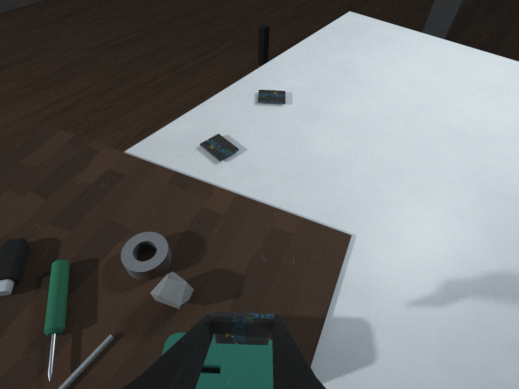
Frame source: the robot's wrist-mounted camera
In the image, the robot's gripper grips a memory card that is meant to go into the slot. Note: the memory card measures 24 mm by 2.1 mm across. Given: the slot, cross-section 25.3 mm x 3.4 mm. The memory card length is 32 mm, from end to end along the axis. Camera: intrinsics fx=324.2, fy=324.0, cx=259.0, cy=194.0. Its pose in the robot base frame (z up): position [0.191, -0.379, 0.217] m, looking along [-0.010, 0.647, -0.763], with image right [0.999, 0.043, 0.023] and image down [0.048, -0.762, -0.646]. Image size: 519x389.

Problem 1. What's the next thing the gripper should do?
Shift the memory card 24.0 mm to the left and 5.5 mm toward the bottom of the picture. Then push it straight in.
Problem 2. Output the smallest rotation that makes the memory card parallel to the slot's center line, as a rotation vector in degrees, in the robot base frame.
[2, -2, 0]
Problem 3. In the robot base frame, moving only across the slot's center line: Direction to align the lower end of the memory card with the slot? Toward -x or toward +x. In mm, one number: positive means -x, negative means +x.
+23.7
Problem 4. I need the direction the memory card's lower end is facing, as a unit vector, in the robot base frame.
[-0.03, -0.03, -1.00]
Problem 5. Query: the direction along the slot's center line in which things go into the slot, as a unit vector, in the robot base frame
[0.00, 0.00, -1.00]
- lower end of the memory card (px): [241, 342]
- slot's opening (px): [196, 368]
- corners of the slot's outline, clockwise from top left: [172, 363], [220, 366], [220, 373], [171, 370]
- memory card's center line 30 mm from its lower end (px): [243, 317]
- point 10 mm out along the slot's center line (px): [193, 363]
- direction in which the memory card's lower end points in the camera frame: [-0.06, 0.67, 0.74]
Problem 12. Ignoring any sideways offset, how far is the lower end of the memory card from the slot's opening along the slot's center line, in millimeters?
Hard to tell from nearly end-on: roughly 11 to 31 mm. A look from the side would help.
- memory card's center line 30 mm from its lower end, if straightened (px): [240, 319]
